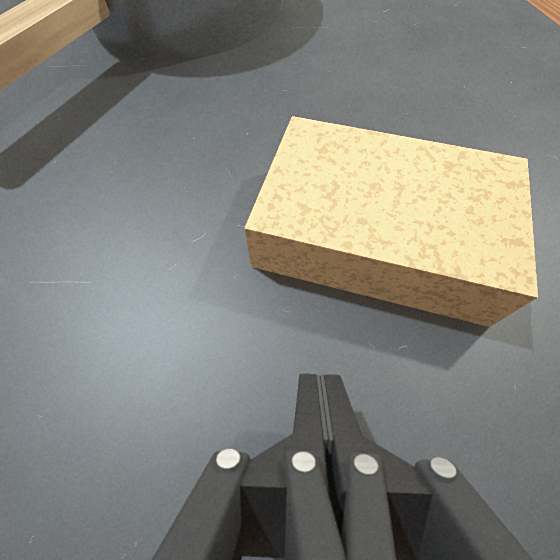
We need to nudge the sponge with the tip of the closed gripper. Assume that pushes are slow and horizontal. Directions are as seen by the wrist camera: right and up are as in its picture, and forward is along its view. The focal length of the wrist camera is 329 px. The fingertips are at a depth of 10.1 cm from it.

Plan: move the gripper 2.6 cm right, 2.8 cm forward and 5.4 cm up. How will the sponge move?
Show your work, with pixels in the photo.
The push goes from (318, 402) to (375, 238).
In the photo, it goes mostly up.
The center of mass is at (384, 214).
The push's line passes through the center of mass.
Pushing up, through the center of mass, slides it with almost no turn.
Answer: It slides along with almost no turn.

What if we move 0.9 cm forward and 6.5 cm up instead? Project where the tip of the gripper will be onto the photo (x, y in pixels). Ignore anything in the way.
(314, 199)

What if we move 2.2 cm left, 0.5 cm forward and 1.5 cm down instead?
(247, 442)

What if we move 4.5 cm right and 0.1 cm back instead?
(465, 404)

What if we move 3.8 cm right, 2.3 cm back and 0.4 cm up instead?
(489, 422)
